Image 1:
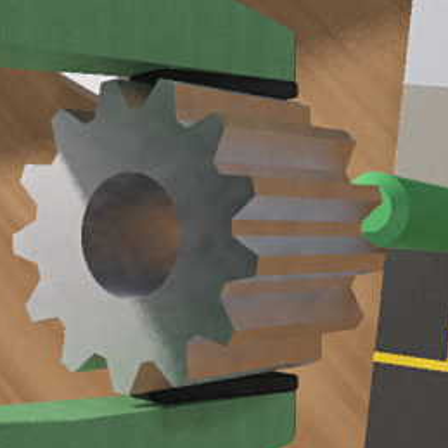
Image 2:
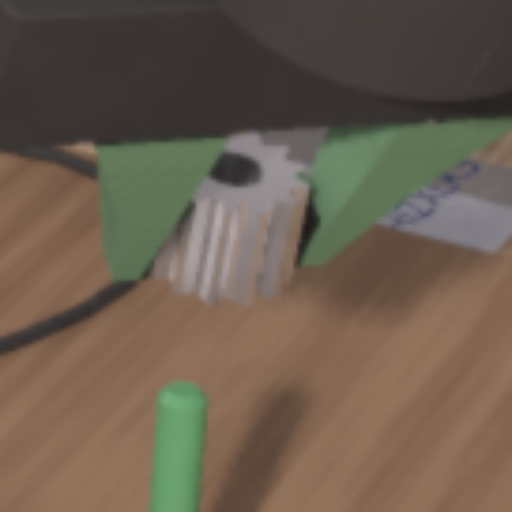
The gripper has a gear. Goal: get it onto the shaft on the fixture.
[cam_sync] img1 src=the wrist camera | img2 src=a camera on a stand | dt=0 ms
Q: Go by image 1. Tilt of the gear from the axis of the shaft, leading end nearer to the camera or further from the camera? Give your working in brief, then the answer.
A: If it were straight, the gear would be seen about 28° from end-on
It's seen about 36° from end-on
Its back end leans 36 - 28 = 8° further from the camera, so its leading end points nearer to the camera
So: nearer
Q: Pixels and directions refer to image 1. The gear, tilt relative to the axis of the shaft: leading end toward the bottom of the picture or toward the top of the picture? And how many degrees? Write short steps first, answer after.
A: Leading end at [269, 235]
10 mm back along its center line: [201, 235]
If it were straight, that would be at [215, 231]
The difference has a component of 5.9 px toward the bottom of the picture
At about 11.22 px/mm, that's 5.9 / 11.22 = 0.5 mm
Its back end leans asin(0.5 / 10) = 3° that way, so its leading end points toward the top of the picture
So: up, 3°
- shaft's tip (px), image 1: [368, 208]
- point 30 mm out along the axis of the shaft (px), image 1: [238, 188]
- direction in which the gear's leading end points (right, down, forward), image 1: [0.43, 0.00, 0.90]
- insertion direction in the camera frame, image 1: [0.30, 0.04, 0.95]
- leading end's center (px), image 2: [215, 262]
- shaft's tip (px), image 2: [183, 389]
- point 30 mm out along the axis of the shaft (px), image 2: [195, 235]
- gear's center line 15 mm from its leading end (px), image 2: [229, 189]
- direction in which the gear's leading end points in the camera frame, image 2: [-0.11, 0.86, 0.50]
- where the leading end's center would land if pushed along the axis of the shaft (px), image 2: [205, 385]
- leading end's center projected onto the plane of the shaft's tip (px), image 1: [370, 243]
